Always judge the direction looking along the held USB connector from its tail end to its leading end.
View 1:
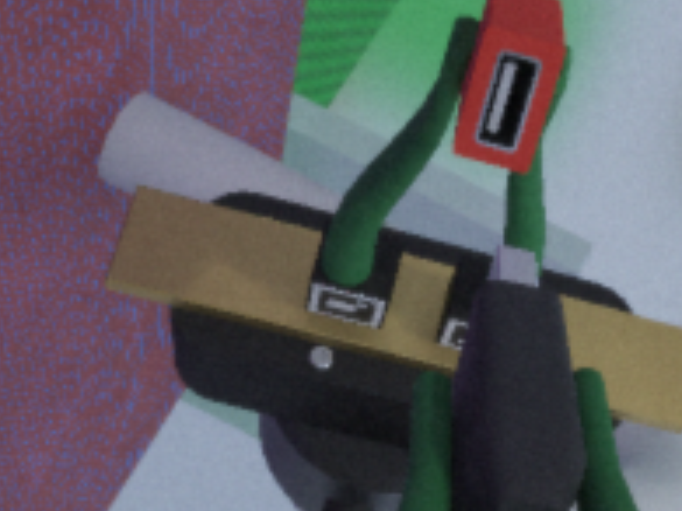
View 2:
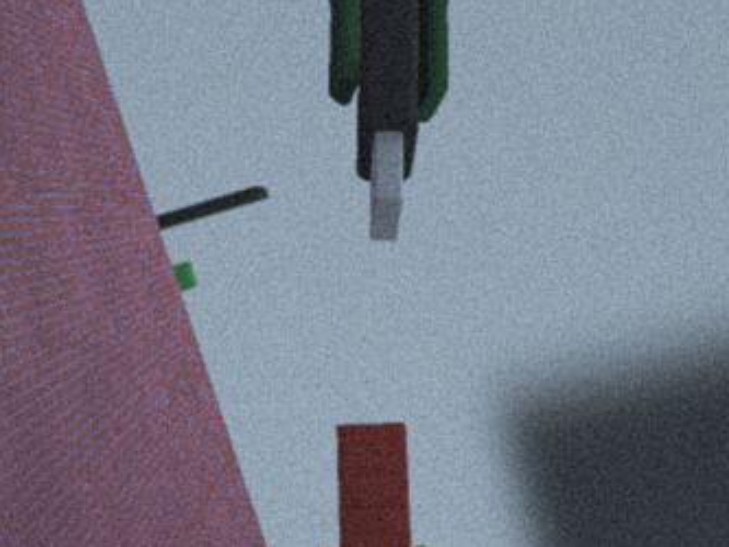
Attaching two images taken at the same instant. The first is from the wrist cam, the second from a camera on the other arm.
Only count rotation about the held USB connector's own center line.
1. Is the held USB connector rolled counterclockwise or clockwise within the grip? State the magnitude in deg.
14° clockwise
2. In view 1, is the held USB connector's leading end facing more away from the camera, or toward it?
away
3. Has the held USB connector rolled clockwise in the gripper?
yes
